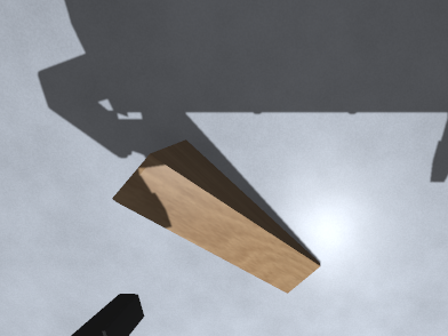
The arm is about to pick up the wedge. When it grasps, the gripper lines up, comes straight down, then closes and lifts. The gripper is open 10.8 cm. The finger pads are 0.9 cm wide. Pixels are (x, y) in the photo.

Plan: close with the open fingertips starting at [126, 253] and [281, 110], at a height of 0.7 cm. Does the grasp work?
Yes
